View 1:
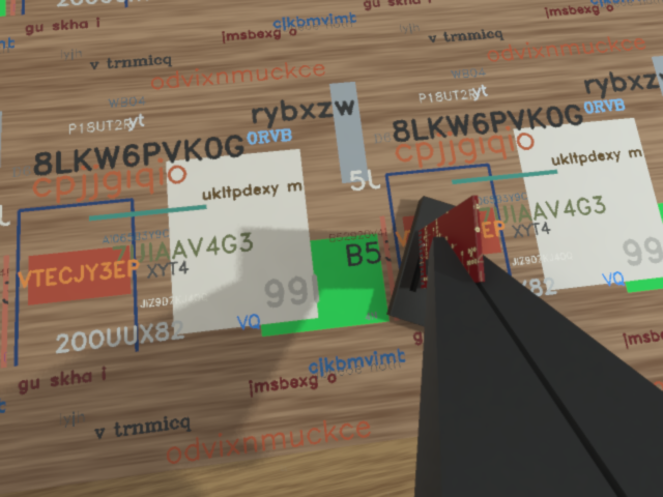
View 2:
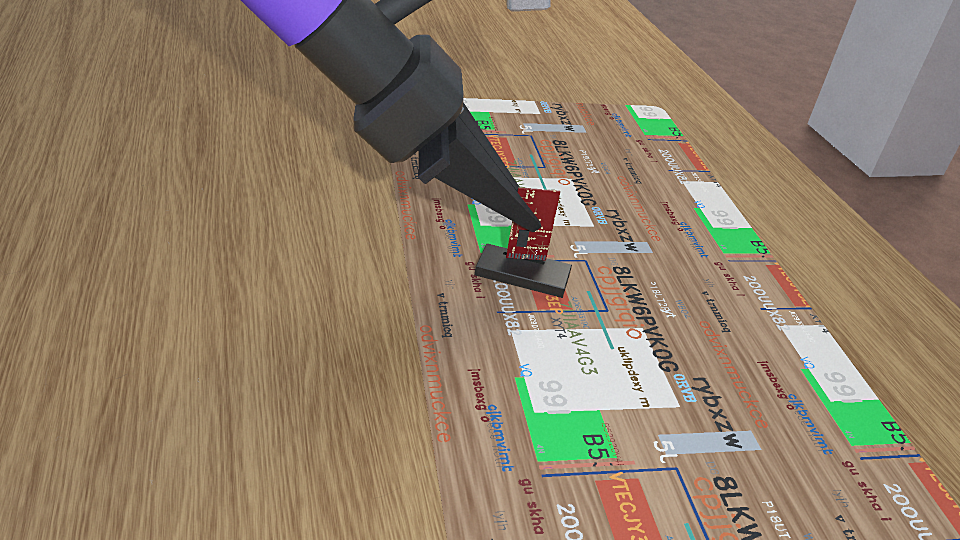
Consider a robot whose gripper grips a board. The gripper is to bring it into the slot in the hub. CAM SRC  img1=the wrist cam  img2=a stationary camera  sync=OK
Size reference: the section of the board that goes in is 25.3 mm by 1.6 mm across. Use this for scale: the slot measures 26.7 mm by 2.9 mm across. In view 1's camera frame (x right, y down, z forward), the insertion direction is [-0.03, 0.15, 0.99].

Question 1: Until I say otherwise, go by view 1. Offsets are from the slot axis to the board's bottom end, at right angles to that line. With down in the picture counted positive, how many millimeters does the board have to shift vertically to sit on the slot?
1.1 mm
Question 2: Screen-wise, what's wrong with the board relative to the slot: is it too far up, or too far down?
It's too far up on the screen.
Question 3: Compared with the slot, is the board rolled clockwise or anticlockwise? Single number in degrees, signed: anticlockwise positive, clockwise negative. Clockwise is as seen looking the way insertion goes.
17.9
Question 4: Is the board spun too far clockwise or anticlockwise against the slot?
anticlockwise
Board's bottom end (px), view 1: (421, 259)
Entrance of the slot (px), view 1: (420, 262)
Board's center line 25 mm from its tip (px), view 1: (443, 250)
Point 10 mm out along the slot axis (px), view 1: (428, 259)
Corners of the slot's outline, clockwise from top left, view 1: (425, 233), (431, 235), (415, 292), (409, 290)
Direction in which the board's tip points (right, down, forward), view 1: [-0.03, 0.15, 0.99]
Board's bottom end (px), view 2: (526, 258)
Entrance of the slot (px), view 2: (523, 258)
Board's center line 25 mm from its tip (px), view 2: (532, 225)
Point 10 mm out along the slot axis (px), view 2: (526, 245)
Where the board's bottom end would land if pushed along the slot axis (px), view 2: (525, 258)
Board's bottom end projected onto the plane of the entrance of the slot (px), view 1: (421, 259)
